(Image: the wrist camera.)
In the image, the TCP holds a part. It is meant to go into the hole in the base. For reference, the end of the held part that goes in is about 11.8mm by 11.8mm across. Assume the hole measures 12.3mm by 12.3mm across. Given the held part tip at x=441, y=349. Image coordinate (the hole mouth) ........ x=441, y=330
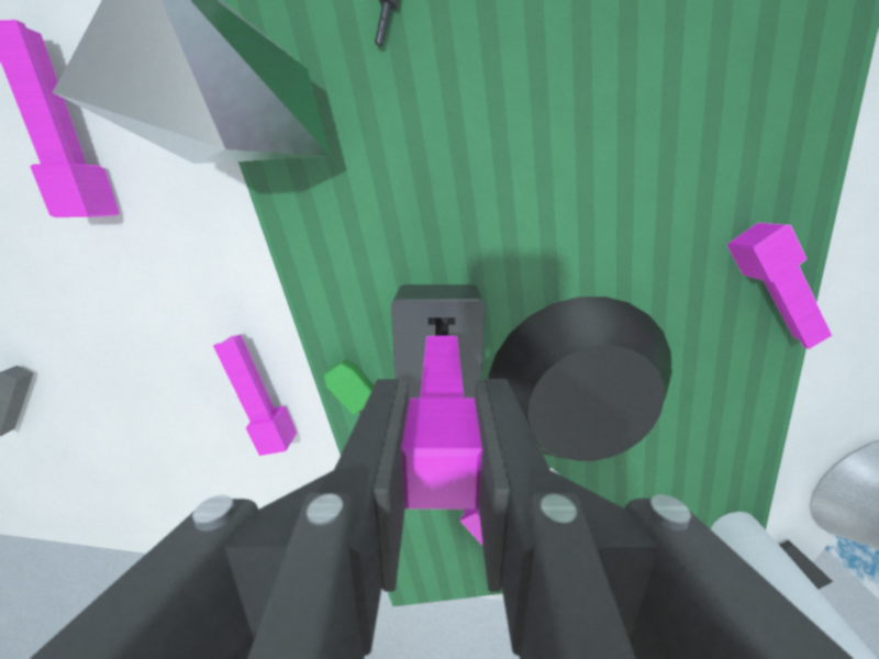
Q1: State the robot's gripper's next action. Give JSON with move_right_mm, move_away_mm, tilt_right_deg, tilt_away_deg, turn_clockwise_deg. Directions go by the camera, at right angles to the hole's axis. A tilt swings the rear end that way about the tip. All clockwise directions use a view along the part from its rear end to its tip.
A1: {"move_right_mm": 0.0, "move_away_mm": 0.0, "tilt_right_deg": 0, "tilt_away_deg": 0, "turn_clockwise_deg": 0}
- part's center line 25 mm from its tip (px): x=441, y=380
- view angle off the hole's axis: 21°
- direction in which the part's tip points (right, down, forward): [0.00, -0.36, 0.93]
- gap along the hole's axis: 21.8 mm
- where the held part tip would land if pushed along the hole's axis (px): x=441, y=330
